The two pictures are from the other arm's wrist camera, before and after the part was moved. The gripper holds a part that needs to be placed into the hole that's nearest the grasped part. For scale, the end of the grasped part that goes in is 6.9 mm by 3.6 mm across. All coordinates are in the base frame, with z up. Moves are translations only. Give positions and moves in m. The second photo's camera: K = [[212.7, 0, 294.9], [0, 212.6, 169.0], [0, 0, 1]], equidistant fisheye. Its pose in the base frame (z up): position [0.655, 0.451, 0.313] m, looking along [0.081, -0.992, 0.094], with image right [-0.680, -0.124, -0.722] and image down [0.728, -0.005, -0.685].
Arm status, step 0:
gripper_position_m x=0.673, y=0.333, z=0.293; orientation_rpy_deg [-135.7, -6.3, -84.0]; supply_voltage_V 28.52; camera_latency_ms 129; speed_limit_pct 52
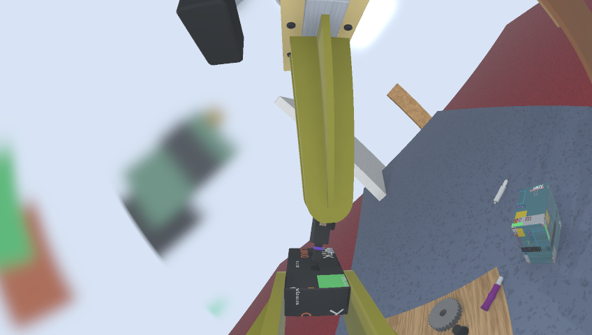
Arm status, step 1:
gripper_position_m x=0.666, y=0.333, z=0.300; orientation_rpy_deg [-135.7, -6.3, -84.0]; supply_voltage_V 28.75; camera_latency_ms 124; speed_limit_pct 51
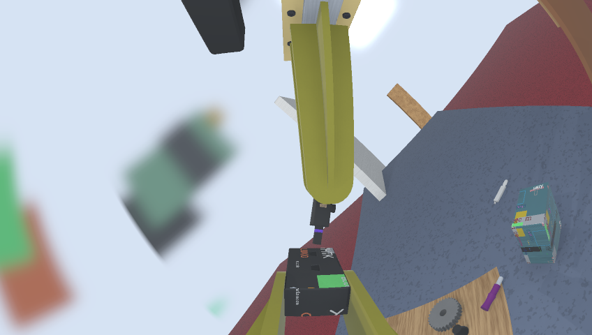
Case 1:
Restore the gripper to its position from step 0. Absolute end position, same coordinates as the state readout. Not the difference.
x=0.673, y=0.333, z=0.293
